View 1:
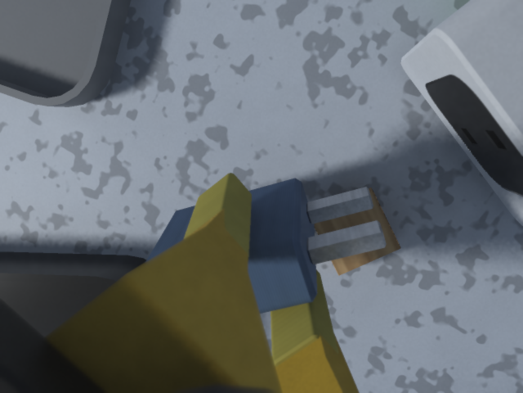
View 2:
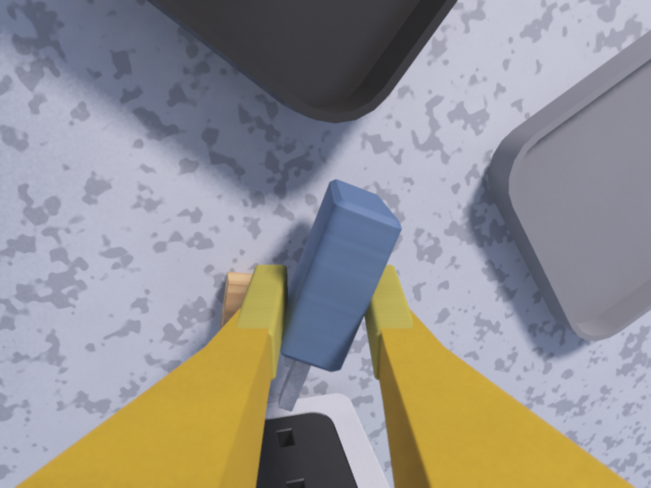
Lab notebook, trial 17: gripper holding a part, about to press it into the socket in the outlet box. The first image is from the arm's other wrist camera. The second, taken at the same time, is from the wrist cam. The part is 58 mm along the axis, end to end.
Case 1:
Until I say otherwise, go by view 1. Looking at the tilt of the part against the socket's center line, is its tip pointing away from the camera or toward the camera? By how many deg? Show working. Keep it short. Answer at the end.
If it were straight, the part would be seen about 93° from end-on
It's seen about 89° from end-on
Its back end leans 93 - 89 = 4° toward the camera, so its tip points away from the camera
=> away, 4 degrees

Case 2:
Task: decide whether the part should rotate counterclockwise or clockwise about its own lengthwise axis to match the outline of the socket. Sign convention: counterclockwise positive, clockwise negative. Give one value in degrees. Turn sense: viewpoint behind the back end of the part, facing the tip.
14

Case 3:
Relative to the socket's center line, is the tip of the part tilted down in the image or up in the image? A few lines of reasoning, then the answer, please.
Tip at [376, 213]
30 mm back along its center line: [263, 242]
If it were straight, that would be at [282, 280]
The difference has a component of 41.6 px up in the image
At about 3.83 px/mm, that's 41.6 / 3.83 = 10.9 mm
Its back end leans asin(10.9 / 30) = 21° that way, so its tip points down in the image
=> down
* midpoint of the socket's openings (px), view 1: [480, 138]
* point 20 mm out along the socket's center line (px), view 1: [409, 188]
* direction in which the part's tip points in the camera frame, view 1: [0.95, -0.26, -0.19]
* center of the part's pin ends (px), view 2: [287, 381]
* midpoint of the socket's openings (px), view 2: [290, 462]
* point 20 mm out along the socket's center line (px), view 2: [289, 410]
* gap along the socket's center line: 30.1 mm
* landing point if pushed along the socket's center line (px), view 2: [290, 462]
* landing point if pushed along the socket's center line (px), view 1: [481, 139]
